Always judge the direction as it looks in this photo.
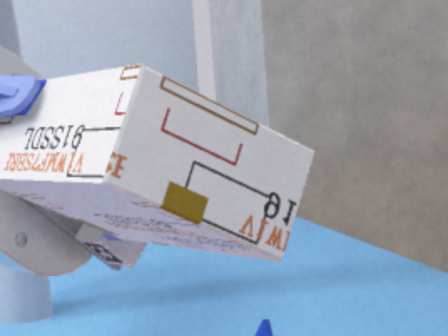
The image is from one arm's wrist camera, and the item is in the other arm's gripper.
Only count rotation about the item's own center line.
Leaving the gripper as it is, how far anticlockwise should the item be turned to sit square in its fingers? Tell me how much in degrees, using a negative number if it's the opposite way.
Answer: -14.0
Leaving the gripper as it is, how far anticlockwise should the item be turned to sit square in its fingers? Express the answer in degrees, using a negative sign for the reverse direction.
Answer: -14.0
